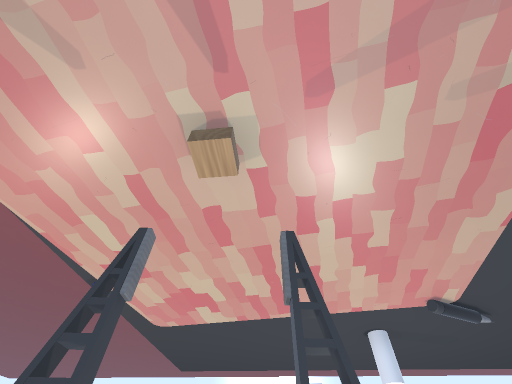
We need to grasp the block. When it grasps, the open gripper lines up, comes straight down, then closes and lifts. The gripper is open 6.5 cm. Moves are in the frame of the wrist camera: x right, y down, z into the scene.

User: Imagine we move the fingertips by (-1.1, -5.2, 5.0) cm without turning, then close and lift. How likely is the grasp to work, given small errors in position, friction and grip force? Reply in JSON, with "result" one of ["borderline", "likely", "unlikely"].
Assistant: {"result": "likely"}

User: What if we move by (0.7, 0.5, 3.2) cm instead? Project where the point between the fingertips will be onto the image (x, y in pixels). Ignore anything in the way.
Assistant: (236, 232)

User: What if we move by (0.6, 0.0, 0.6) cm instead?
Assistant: (230, 232)

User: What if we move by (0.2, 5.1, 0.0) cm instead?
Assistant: (220, 331)

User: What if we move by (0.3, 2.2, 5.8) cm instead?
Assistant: (233, 250)

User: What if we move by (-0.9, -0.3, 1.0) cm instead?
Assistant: (203, 225)

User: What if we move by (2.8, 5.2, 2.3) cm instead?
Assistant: (268, 312)

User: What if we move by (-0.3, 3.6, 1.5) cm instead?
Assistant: (216, 292)
